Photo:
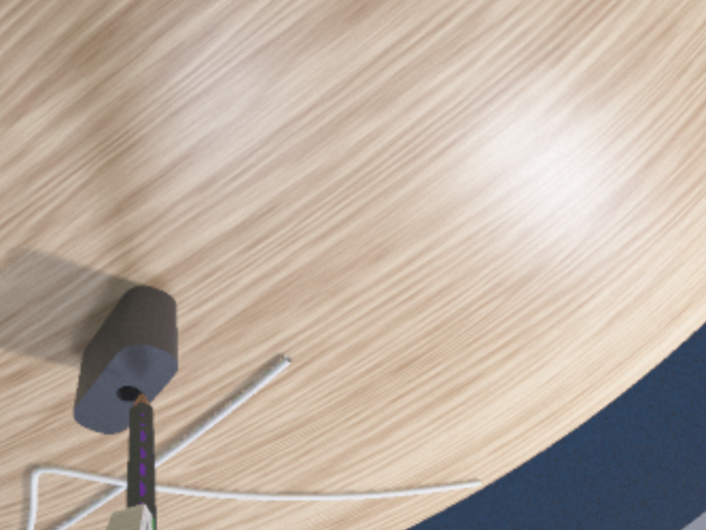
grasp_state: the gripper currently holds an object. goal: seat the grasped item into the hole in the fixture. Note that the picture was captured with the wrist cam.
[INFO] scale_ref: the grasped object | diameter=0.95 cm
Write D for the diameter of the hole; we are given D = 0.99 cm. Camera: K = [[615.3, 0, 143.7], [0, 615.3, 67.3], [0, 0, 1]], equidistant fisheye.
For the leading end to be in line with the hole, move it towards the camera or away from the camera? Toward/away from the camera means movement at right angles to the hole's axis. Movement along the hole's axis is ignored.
away

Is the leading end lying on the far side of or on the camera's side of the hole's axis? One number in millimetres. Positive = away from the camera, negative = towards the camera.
-8.3

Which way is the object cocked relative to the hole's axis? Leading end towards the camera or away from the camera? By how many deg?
17° away

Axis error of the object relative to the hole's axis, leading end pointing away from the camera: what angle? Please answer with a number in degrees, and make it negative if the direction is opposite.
17

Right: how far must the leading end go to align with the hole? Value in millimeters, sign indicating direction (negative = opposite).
-5.1

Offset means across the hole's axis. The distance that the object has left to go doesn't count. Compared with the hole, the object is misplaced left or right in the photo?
Right

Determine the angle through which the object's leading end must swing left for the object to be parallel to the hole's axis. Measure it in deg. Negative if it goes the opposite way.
-1
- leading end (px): (142,392)
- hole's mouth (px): (128,394)
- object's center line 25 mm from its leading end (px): (141,427)
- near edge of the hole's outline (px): (129,385)
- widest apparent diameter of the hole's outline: 25 px
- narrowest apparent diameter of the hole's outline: 16 px
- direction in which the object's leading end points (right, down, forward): [0.00, 0.00, 1.00]
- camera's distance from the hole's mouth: 25.4 cm
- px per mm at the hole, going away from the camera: 1.6
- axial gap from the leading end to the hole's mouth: 6.2 mm
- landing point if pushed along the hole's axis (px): (142,380)
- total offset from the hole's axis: 9.8 mm
